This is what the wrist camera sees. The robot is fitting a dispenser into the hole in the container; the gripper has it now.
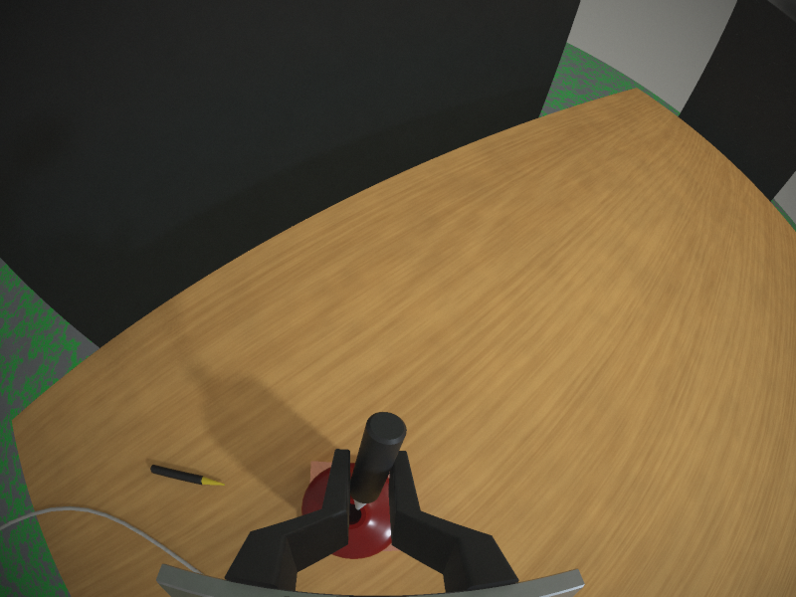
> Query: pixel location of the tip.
(357, 507)
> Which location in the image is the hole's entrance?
(350, 514)
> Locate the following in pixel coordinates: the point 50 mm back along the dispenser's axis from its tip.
(381, 442)
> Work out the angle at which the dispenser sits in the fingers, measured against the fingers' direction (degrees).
78.2°
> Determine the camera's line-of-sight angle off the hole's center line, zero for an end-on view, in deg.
3.9°
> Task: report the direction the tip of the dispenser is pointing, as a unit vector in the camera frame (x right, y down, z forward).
[-0.22, 0.82, 0.52]
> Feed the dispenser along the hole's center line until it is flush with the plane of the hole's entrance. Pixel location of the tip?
(358, 506)
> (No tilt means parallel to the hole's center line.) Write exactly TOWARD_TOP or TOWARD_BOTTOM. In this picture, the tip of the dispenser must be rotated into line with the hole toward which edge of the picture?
TOWARD_TOP
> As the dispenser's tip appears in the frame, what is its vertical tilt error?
Tip tilted down
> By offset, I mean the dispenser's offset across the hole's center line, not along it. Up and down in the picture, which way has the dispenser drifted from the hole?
Up
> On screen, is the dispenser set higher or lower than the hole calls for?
higher
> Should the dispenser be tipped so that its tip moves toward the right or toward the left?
Its tip should move toward the right.
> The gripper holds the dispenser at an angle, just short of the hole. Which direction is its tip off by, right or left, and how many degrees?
Left, 8.2 degrees
